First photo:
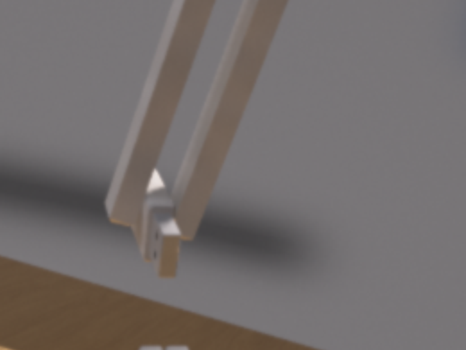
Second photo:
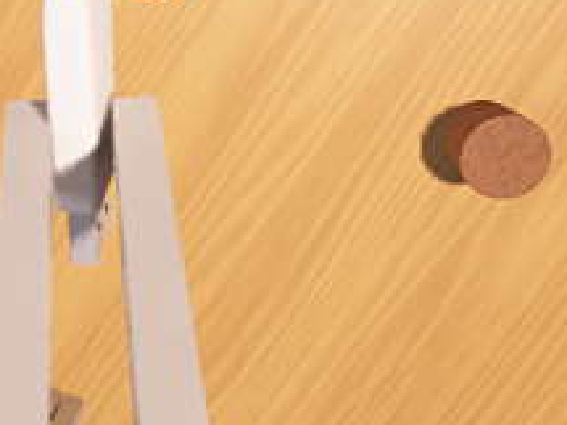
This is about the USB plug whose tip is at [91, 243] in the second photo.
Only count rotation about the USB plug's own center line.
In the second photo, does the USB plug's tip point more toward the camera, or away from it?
away

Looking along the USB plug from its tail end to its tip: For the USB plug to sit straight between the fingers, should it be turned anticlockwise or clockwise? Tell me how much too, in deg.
14° anticlockwise

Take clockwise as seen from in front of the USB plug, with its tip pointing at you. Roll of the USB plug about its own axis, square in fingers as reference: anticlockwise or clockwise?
anticlockwise

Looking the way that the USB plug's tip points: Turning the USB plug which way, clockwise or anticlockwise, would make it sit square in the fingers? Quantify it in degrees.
14° anticlockwise
